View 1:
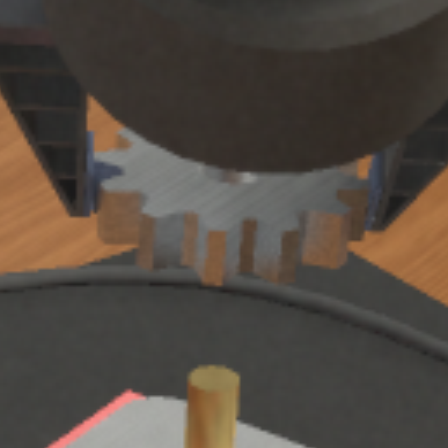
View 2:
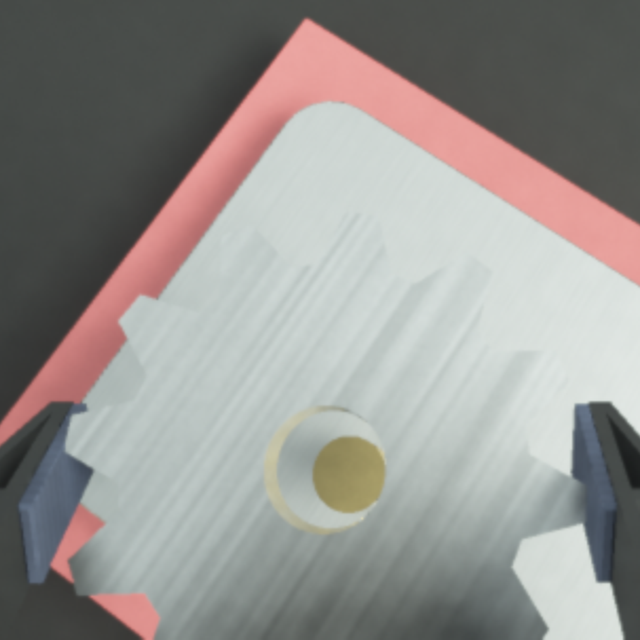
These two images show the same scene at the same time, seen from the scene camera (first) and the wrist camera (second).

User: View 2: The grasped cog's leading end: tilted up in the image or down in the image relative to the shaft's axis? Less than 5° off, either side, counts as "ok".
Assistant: ok
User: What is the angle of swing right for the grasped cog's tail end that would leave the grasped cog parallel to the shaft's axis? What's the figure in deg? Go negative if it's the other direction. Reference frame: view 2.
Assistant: 0
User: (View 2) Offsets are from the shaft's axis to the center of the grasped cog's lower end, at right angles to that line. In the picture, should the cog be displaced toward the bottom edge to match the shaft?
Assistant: Yes
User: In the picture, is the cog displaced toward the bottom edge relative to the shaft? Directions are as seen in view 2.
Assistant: No
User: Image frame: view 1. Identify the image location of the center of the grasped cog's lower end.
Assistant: (227, 222)
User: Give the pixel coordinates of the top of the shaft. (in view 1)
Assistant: (214, 378)
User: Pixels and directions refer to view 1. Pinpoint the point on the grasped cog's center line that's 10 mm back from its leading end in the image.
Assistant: (231, 175)
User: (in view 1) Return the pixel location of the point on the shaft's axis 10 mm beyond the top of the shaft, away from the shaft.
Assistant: (218, 335)
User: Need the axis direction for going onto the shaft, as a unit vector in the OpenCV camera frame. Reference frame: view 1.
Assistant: [-0.06, 0.79, 0.60]
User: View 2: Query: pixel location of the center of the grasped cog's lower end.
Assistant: (332, 468)
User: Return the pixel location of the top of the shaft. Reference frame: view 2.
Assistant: (349, 474)
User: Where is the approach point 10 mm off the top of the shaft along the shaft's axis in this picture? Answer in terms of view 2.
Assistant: (345, 474)
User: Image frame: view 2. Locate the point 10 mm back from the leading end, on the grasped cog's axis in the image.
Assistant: (325, 468)
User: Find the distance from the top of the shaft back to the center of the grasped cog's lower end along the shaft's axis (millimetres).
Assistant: 35 mm
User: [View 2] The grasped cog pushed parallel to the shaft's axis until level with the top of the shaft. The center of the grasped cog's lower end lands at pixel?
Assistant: (349, 468)
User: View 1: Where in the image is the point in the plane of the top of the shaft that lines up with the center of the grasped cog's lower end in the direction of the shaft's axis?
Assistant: (214, 376)
